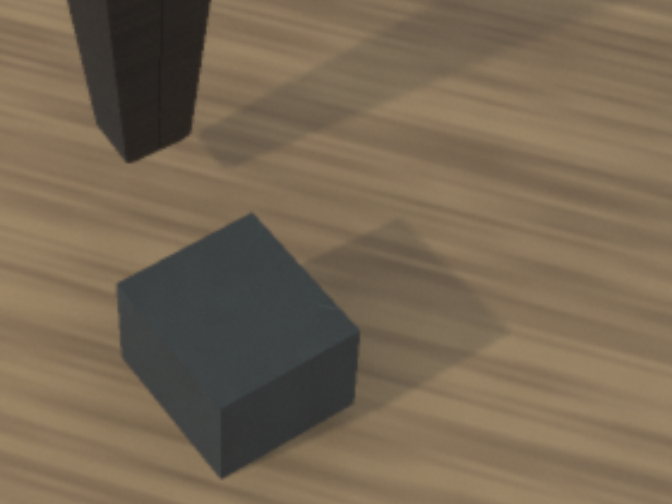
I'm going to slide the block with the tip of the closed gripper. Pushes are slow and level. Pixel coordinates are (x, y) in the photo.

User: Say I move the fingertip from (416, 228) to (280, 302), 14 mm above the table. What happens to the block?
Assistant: It slides along with almost no turn.
